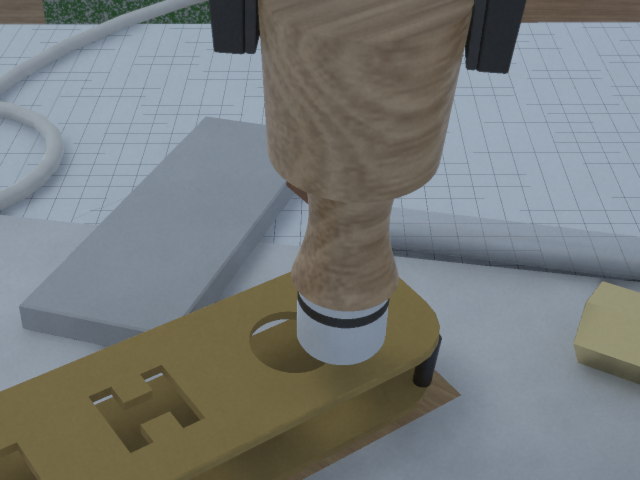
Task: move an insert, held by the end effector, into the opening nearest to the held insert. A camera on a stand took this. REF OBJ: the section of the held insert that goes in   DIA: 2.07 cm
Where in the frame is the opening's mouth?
x=292, y=341

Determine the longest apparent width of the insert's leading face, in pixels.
84 px

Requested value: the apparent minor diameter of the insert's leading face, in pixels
59 px

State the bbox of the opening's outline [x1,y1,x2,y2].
[249, 311, 334, 372]

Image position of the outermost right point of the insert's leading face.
x=382, y=338

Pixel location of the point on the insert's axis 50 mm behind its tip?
x=353, y=158

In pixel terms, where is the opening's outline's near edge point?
x=286, y=372

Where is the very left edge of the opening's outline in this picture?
x=249, y=335

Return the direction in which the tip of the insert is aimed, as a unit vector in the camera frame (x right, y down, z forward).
[-0.04, 0.77, 0.64]

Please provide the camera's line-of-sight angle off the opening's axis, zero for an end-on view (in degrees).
45°

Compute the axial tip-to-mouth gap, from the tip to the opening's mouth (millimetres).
10.9 mm

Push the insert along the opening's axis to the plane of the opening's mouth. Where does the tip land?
x=335, y=367

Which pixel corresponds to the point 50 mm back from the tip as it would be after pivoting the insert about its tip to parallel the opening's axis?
x=369, y=160

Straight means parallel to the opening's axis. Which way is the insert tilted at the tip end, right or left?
Right

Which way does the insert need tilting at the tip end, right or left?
Left

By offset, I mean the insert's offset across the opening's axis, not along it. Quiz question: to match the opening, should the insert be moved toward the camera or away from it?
Away from it

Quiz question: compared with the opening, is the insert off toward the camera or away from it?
Toward it
